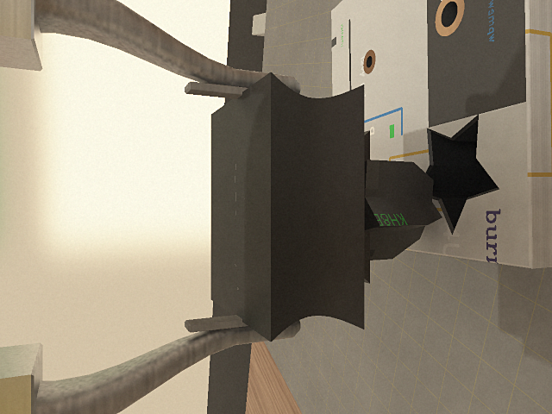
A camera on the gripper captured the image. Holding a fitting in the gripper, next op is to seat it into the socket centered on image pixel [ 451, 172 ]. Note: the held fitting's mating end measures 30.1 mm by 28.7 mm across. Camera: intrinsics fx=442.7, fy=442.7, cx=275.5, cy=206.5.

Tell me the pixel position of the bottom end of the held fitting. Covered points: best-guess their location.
(419,206)

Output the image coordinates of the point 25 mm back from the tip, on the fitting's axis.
(352,206)

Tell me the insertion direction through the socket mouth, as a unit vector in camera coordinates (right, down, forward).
[0.94, -0.01, 0.33]

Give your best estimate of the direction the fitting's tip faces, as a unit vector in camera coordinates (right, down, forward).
[0.91, 0.00, 0.40]

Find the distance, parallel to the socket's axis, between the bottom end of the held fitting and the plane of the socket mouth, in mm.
1 mm

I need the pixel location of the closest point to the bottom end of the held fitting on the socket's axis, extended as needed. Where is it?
(448,172)

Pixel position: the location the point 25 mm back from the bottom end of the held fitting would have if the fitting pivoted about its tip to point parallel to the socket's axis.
(348,208)

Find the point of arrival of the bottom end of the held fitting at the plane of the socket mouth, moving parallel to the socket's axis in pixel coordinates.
(422,206)

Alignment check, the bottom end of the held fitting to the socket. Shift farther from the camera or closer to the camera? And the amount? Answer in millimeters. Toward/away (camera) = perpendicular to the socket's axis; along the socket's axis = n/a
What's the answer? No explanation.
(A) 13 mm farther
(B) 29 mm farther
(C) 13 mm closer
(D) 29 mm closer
C

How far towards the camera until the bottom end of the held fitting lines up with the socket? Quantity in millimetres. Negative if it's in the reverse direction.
13

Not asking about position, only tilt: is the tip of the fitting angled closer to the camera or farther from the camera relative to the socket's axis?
farther

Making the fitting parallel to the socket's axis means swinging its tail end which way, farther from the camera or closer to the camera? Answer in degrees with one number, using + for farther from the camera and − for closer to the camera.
5

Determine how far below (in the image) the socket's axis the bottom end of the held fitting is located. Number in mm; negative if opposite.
10

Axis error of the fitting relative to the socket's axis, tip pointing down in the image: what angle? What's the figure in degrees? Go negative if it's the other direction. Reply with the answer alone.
1
